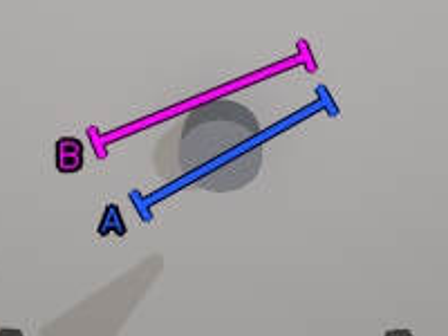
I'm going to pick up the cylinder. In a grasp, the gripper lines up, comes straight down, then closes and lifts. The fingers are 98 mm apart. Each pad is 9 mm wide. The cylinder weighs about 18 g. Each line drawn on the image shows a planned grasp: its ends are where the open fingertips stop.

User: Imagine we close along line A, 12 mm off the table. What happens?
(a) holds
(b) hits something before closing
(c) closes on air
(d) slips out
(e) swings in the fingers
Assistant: a
